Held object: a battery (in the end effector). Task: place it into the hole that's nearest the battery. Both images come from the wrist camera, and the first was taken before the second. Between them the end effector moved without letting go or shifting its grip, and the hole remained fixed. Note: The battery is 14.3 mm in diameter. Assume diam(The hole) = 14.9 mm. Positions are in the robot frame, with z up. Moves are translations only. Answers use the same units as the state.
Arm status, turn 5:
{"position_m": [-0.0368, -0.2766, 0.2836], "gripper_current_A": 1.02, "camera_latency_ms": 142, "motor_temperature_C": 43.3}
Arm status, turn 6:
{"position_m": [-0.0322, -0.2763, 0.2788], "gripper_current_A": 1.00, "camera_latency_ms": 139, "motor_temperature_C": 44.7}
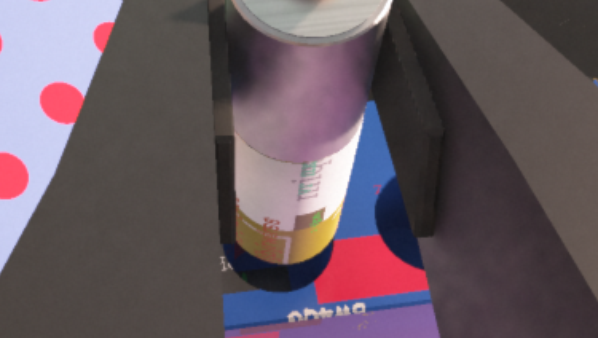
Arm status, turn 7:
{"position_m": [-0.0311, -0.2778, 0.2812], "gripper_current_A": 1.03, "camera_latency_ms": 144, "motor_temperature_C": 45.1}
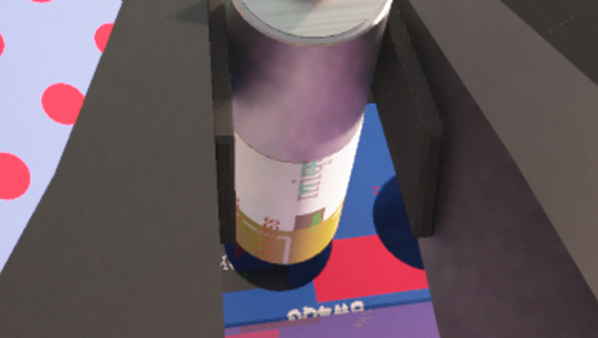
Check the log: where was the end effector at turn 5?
[-0.0368, -0.2766, 0.2836]

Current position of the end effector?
[-0.0311, -0.2778, 0.2812]
